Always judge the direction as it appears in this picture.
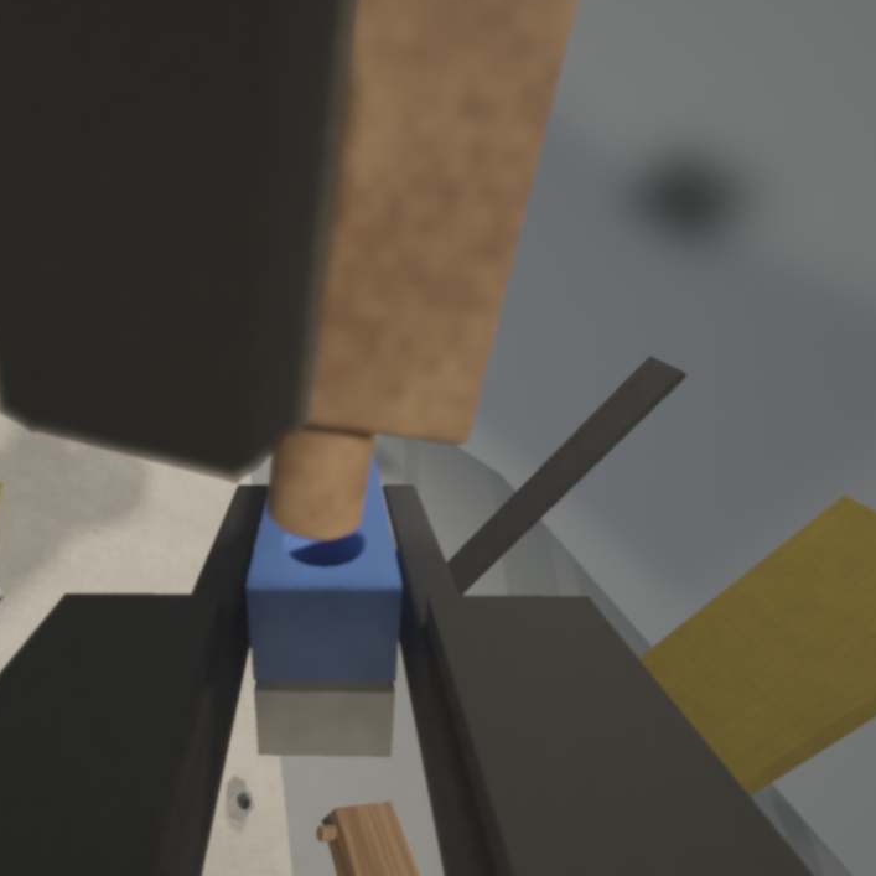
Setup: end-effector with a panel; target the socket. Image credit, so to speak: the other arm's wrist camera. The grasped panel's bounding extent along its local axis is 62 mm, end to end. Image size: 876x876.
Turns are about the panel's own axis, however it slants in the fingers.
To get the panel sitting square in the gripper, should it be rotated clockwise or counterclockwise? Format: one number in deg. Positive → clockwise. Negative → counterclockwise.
12
